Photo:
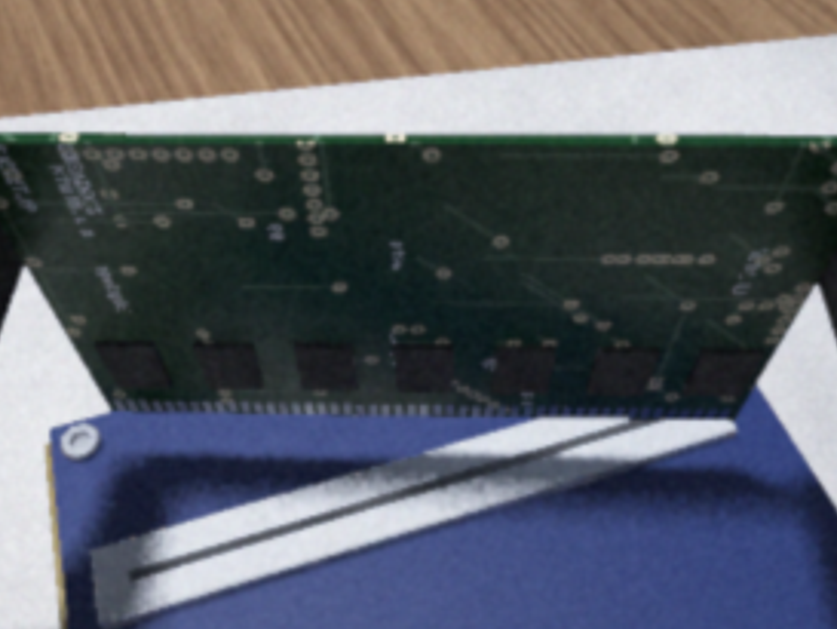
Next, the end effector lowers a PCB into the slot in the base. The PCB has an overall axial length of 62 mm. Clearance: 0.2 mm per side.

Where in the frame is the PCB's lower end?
(418, 412)

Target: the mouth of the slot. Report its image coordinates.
(426, 487)

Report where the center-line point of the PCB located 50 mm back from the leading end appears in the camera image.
(416, 211)

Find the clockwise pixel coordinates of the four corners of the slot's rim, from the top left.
(141, 566), (678, 405), (684, 415), (143, 578)

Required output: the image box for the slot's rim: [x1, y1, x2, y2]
[141, 405, 684, 578]

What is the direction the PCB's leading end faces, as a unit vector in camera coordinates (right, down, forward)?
[0.03, 0.59, 0.80]

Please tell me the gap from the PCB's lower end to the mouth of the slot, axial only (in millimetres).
13.8 mm

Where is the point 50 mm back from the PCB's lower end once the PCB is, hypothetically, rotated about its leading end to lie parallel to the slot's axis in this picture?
(424, 199)

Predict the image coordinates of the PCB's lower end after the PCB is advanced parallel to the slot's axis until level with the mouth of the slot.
(417, 452)

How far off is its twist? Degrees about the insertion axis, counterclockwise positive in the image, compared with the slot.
-19

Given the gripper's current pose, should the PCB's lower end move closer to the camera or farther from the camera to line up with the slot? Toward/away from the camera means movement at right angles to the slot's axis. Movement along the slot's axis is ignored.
closer

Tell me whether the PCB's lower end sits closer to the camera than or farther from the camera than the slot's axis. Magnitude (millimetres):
farther, 6.2 mm

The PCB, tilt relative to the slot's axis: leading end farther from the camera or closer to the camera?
farther
